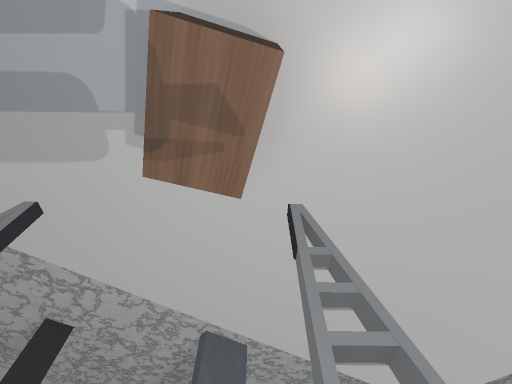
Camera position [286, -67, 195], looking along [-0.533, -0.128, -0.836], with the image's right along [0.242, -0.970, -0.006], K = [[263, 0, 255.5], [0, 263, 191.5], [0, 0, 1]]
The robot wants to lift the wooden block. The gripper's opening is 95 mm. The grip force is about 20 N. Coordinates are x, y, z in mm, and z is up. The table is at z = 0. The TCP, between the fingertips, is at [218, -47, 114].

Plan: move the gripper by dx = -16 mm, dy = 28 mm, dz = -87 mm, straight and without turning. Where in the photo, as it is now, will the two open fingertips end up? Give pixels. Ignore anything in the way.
[90, 140] and [229, 141]

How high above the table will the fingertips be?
27 mm

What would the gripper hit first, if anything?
The wooden block
